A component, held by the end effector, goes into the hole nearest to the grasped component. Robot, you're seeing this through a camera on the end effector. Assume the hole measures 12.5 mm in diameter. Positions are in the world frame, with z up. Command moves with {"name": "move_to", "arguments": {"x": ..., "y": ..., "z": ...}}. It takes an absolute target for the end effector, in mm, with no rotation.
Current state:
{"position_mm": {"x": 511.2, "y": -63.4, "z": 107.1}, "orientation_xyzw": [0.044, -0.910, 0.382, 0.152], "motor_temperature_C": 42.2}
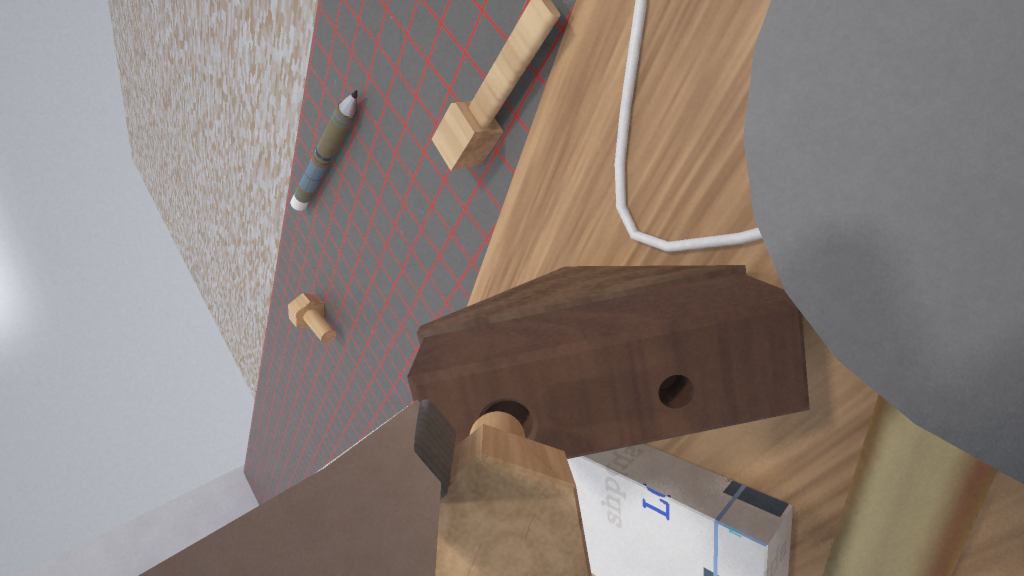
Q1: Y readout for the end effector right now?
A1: -63.4
